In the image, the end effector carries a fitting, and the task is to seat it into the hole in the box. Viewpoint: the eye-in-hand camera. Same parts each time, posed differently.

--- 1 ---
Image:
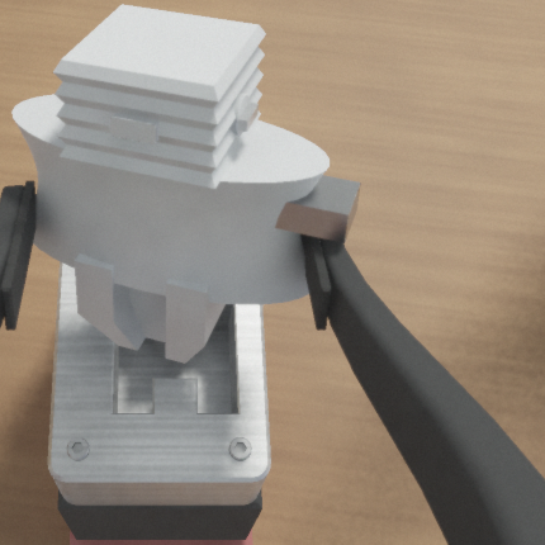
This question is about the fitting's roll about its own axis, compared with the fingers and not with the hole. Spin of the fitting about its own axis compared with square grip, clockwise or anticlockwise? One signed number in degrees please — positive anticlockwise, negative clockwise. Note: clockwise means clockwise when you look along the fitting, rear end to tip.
-20.9
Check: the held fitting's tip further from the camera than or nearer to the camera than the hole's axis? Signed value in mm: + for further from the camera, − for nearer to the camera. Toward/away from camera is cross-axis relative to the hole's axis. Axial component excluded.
0
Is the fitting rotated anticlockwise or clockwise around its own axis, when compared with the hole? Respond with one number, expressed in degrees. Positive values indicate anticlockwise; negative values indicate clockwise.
-20.9
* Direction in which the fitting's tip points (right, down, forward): [0.00, 0.84, 0.54]

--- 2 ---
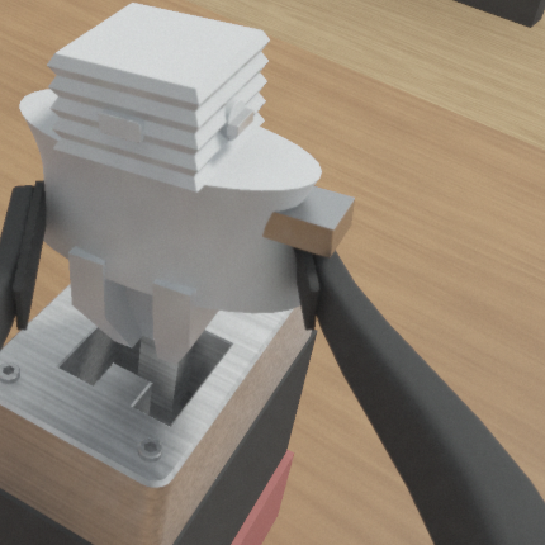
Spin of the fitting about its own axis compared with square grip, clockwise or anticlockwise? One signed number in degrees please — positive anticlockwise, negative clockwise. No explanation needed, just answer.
-28.9
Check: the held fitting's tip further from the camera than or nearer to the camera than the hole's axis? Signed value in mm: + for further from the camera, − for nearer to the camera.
-1
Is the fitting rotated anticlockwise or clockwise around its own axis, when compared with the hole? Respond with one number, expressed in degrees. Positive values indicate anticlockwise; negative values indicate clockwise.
1.4
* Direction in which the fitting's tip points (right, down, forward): [0.00, 0.84, 0.54]

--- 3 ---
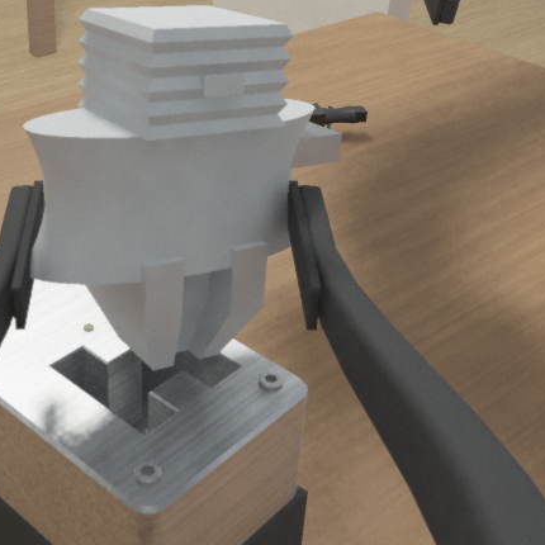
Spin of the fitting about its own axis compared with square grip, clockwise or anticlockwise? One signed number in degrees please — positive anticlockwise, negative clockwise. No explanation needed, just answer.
30.1
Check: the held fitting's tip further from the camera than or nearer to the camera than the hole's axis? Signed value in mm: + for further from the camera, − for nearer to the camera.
0
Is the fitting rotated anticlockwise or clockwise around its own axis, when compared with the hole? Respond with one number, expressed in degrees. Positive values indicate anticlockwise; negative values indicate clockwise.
-15.9
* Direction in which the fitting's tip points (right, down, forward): [-0.04, 0.95, 0.30]

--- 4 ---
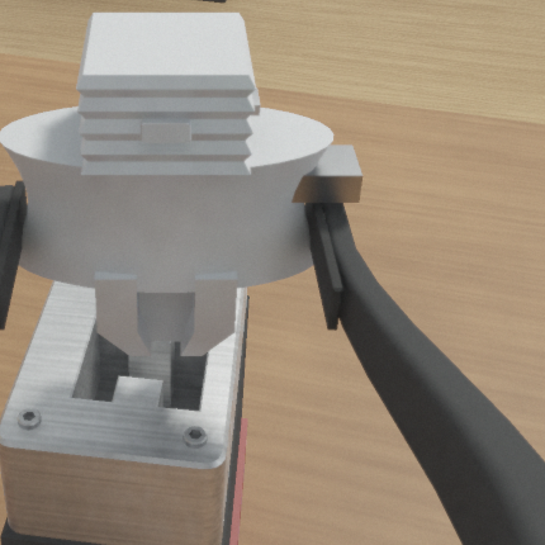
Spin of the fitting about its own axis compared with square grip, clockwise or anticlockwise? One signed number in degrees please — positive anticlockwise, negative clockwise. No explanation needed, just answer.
0.0
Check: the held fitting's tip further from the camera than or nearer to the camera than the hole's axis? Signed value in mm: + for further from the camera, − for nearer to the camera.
-5
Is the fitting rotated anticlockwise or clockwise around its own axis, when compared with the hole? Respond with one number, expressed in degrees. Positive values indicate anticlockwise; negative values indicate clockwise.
8.1
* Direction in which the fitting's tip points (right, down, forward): [0.00, 0.84, 0.54]
